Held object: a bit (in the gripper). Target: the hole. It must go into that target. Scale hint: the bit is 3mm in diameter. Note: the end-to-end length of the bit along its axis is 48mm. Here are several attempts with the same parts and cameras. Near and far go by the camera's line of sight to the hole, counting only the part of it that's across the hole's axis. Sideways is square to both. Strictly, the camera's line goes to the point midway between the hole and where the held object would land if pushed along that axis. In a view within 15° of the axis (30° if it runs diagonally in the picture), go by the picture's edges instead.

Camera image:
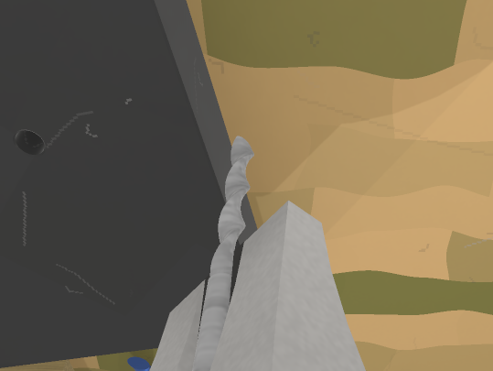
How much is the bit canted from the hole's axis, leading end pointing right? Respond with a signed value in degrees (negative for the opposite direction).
2
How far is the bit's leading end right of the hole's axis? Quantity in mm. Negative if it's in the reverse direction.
25.5
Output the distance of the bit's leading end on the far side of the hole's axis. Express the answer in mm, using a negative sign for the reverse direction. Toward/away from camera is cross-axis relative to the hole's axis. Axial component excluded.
-14.7

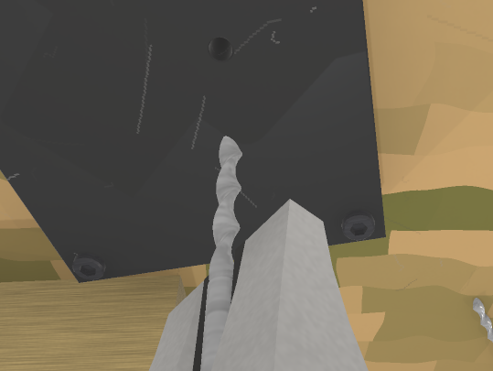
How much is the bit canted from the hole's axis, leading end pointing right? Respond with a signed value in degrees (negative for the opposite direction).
-1
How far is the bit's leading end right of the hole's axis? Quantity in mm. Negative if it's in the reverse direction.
3.3

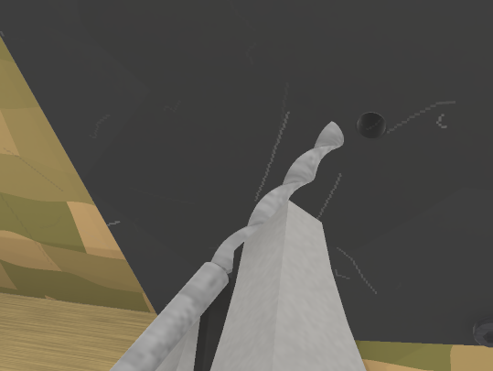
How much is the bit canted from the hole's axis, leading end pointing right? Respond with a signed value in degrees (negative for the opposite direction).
17
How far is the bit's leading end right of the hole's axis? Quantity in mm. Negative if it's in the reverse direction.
-4.0
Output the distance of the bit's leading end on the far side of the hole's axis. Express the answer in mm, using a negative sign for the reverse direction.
-0.7

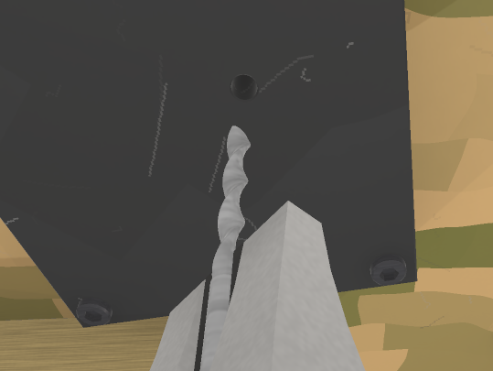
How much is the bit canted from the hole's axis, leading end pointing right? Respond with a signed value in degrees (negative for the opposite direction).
0
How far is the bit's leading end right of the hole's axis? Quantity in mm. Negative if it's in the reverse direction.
0.0
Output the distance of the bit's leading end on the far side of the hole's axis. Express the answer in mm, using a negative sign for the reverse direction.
0.0

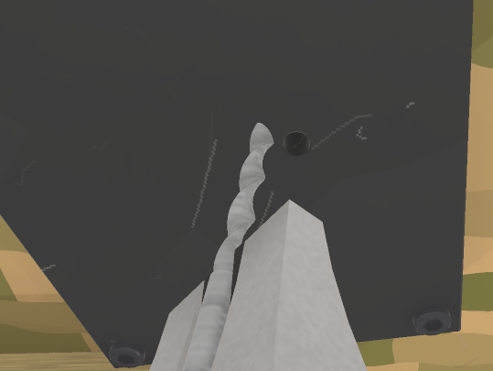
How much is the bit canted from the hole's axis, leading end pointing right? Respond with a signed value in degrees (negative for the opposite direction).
6
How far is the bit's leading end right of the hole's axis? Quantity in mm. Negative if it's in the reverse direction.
-4.4
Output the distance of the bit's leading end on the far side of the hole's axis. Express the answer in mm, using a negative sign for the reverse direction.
-3.5

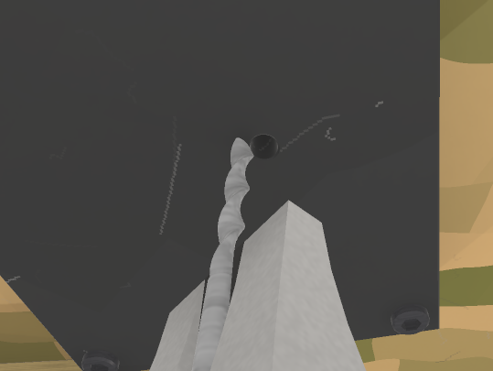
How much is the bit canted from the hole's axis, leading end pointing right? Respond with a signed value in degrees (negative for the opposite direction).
3
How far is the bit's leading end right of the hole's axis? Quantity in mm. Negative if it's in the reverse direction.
-2.7
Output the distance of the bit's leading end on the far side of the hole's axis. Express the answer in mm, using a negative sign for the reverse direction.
-0.2

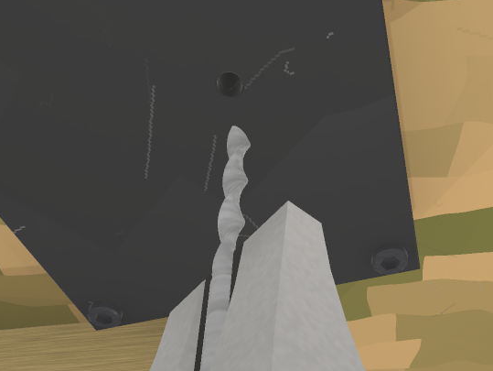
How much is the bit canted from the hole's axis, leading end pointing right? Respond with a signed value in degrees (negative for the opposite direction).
0
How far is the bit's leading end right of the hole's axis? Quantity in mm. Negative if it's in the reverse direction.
2.1
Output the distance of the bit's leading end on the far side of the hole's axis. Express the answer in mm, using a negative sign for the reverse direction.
-0.8

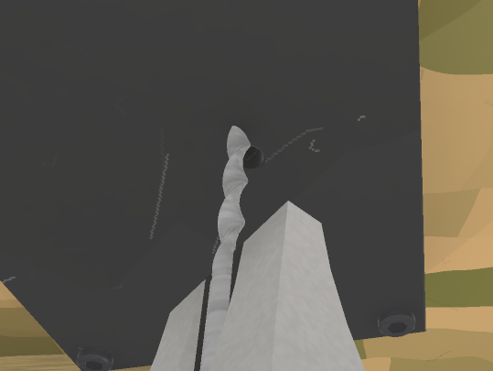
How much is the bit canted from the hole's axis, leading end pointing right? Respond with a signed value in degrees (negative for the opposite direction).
0
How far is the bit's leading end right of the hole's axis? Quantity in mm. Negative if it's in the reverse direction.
-1.5
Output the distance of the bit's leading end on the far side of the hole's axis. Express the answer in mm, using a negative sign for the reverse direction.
-4.1
